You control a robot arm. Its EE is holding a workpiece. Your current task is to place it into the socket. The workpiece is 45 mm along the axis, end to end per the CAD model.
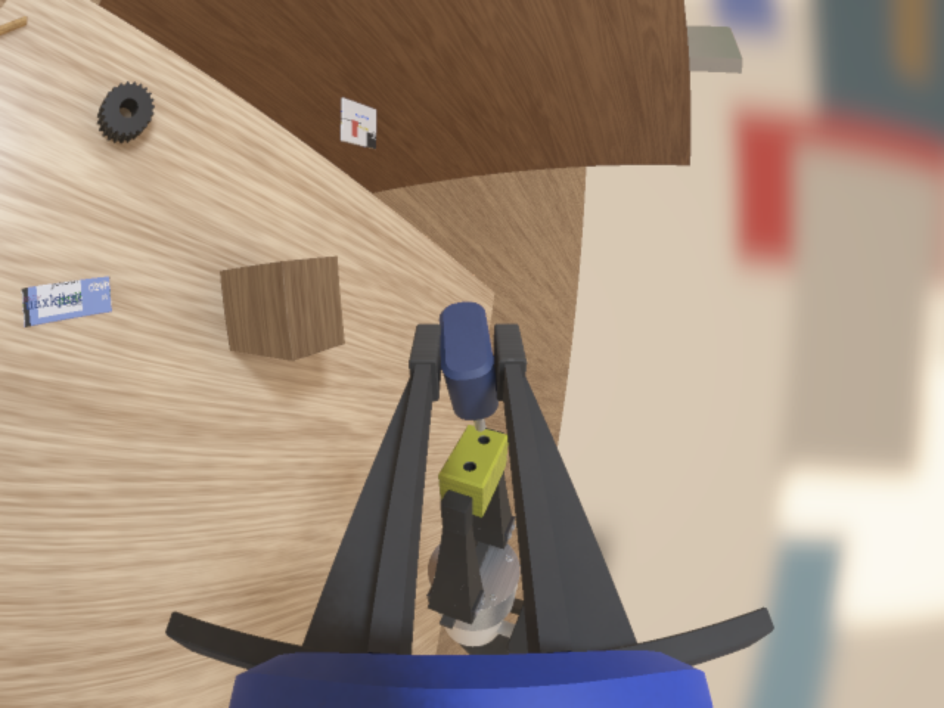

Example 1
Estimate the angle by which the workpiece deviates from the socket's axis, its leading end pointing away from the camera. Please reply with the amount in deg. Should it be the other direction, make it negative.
15
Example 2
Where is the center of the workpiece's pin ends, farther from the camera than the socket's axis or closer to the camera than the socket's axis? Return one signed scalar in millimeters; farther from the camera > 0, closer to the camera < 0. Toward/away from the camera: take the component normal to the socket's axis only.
-3.8
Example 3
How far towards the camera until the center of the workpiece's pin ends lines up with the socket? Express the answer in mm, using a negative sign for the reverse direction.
-3.8
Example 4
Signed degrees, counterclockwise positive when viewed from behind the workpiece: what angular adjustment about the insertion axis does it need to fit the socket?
-26
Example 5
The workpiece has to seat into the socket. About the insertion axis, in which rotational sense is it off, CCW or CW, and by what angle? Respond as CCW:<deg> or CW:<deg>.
CCW:26
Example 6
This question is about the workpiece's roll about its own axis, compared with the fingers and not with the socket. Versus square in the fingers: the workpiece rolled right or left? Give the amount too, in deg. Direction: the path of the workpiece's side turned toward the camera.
right, 4°
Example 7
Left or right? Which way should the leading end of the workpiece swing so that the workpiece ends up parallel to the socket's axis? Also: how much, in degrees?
left, 7°
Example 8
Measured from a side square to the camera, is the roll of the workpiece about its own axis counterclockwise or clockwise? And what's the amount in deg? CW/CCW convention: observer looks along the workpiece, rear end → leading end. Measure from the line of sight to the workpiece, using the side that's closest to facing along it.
clockwise, 3°
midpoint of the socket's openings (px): (477, 452)
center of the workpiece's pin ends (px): (478, 408)
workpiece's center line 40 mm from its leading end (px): (465, 344)
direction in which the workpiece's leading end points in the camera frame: [0.12, 0.67, 0.73]
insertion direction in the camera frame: [0.00, 0.84, 0.55]
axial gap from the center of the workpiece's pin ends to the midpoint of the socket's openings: 31.6 mm
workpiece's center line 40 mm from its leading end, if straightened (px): (479, 326)
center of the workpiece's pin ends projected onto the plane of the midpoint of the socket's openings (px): (477, 458)
